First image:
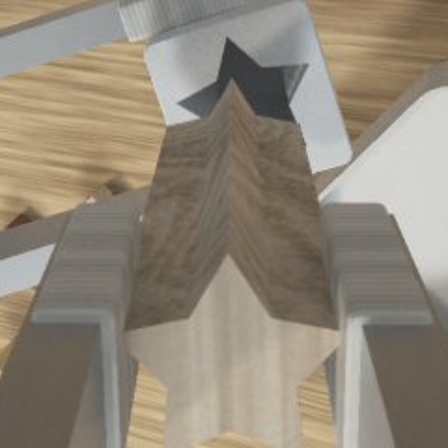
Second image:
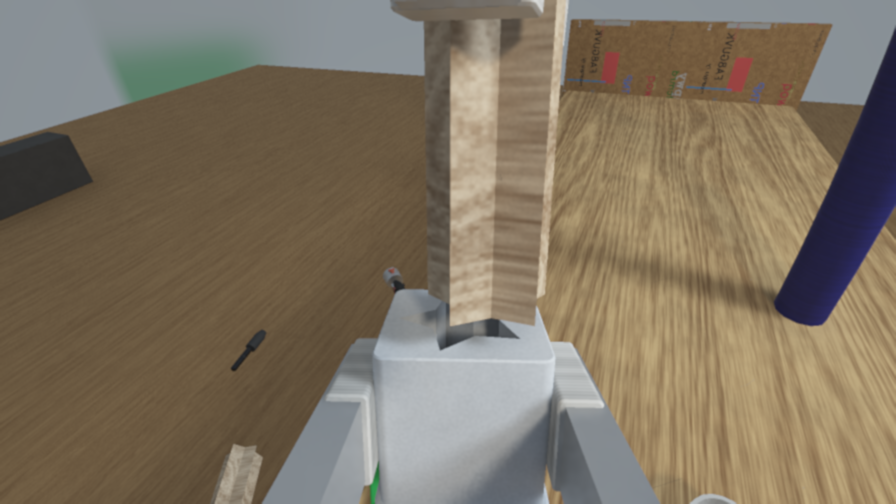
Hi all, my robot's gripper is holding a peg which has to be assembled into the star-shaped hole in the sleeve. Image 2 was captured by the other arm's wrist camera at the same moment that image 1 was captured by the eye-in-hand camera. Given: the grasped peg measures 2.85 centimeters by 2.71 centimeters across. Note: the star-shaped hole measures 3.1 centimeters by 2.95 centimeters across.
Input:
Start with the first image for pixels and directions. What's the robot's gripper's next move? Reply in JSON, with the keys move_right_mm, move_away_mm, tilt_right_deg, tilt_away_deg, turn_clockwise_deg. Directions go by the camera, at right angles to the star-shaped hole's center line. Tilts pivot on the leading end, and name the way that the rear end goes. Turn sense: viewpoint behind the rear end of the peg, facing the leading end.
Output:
{"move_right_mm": 3.5, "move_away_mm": -6.9, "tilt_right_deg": 0, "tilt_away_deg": 0, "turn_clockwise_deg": -16}

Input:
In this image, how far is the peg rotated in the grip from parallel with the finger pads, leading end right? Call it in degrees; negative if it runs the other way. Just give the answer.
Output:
1
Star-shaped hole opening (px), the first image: (248, 104)
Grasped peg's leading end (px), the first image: (233, 145)
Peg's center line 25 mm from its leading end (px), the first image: (233, 191)
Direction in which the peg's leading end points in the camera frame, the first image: [0.04, -0.19, 0.98]
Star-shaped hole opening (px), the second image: (463, 319)
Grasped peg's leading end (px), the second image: (487, 302)
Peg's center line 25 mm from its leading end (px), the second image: (491, 196)
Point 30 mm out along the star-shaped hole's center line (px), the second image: (464, 201)
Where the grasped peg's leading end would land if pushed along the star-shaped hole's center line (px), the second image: (486, 329)
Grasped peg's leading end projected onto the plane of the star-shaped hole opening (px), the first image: (233, 134)
